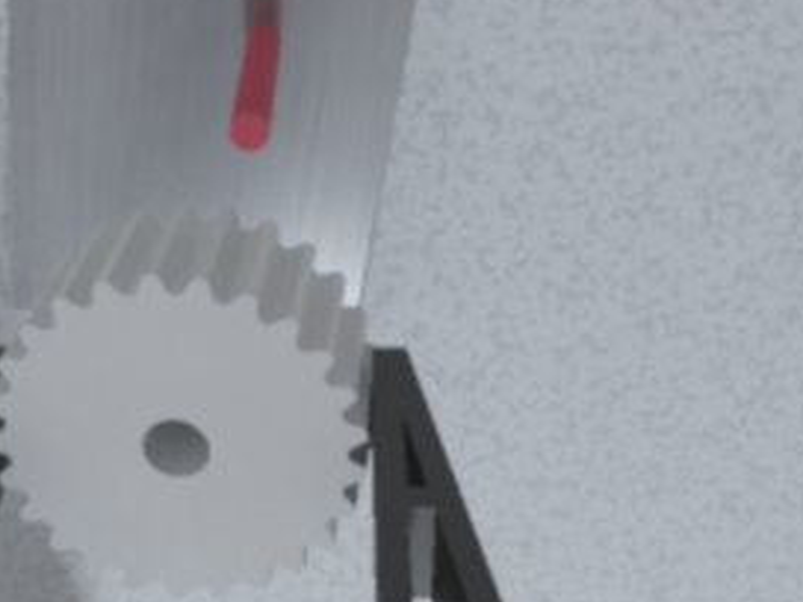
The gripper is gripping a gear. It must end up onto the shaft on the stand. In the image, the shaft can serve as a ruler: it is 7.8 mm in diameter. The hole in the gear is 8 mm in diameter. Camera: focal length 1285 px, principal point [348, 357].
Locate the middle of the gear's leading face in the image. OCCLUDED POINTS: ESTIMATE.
[205, 363]
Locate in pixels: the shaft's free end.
[249, 132]
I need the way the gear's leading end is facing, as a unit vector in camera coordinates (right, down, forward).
[0.07, -0.49, 0.87]
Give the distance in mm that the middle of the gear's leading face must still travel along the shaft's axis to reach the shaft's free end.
82.8 mm
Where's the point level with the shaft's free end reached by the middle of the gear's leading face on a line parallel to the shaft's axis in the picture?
[247, 112]
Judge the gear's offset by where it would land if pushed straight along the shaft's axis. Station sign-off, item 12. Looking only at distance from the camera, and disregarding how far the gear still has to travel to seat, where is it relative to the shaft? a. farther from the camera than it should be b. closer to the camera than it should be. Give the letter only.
b
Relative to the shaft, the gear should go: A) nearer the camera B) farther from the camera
B
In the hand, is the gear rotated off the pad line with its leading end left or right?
right
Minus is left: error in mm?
-1.0 mm
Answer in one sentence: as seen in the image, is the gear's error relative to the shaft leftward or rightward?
Its error is leftward.
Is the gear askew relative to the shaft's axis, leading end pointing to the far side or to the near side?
far side
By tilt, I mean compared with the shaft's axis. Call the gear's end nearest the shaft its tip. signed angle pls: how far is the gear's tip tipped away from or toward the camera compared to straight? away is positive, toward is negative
+3°
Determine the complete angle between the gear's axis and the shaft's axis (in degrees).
6°
